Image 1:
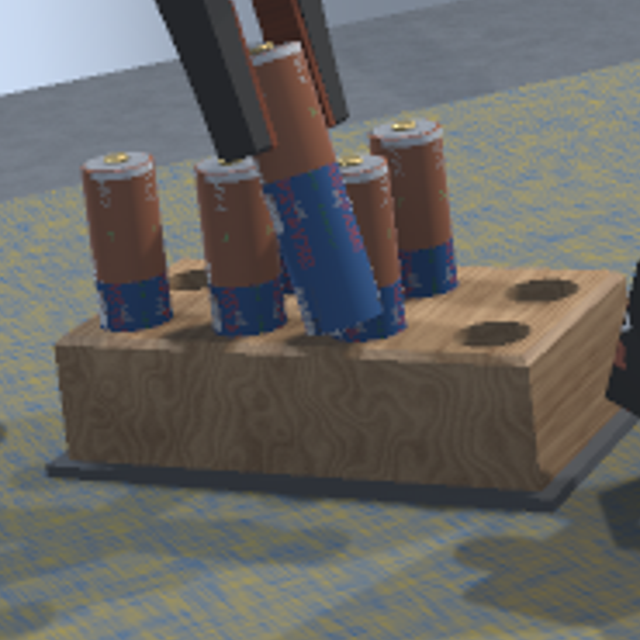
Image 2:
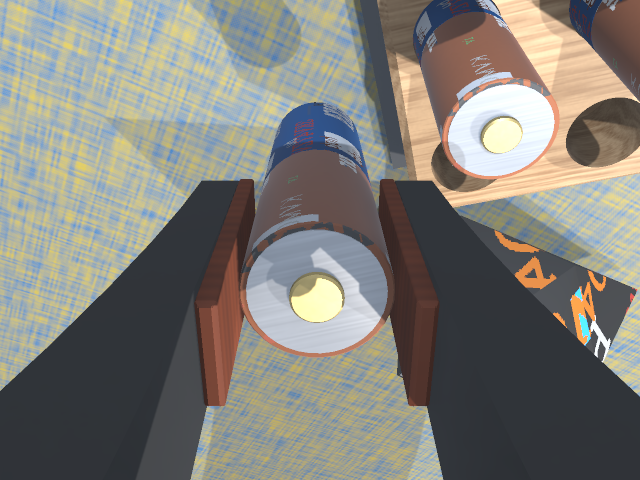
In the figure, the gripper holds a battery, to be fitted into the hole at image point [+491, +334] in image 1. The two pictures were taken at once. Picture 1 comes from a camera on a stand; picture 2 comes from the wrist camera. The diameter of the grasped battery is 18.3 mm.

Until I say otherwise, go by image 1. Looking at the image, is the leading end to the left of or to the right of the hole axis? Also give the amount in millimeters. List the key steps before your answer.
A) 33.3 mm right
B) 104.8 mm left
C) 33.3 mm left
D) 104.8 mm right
Leading end at [346, 324], hole at [491, 334]
Gap along the axis ≈ 13.0 mm
Pushed straight in, it lands at [352, 378]
Its miss has a component of 143.2 px left
Scale that way ≈ 4.3 px/mm
Offset = 143.2 / 4.3 = 33.3 mm
Answer: C
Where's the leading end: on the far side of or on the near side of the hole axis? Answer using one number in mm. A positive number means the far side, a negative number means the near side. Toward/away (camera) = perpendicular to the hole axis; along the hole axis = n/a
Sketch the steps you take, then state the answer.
Image 1: leading end at [346, 324], hole at [491, 334]
Image 2: leading end at [316, 144], hole at [469, 160]
Let g be the gap along the axis, d the offset away from image 1's camera, and s the offset to the right in image 1
s ≈ -33.3 mm
In image 1 it looks 5.5 mm out along the axis: 0.95 g + 0.31 d + 0.01 s = 5.5
In image 2 it looks -29.1 mm across the axis (right is positive): 0.97 d + 0.26 s = -29.1
Solving: g = 13.0 mm, d = -21.1 mm
Answer: -21.1
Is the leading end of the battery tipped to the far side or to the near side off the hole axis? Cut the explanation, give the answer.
Near side
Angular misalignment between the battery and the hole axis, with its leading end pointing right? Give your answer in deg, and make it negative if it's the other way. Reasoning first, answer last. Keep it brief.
Leading end at [346, 324]
50 mm back along its center line: [280, 114]
If it were straight, that would be at [321, 111]
The difference has a component of 42.4 px left
At about 4.39 px/mm, that's 42.4 / 4.39 = 9.7 mm
Its tail end leans asin(9.7 / 50) = 11° that way, so its leading end points right
Answer: 11
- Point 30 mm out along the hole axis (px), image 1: [478, 211]
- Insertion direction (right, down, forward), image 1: [0.11, 0.98, 0.14]
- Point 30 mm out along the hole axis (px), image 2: [496, 238]
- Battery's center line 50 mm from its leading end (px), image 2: [316, 240]
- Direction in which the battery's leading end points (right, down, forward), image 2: [0.00, -0.42, 0.91]
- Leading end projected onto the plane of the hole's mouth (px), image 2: [317, 115]
